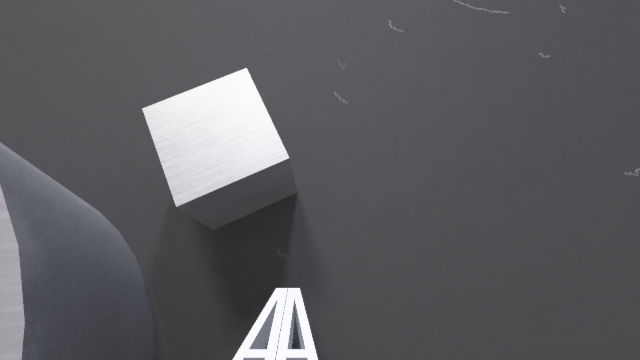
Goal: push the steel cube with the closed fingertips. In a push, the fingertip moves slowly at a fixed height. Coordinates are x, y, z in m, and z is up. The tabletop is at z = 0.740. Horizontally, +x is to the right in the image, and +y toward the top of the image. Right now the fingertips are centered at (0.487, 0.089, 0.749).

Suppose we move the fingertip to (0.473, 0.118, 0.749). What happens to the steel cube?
It slides along with almost no turn.
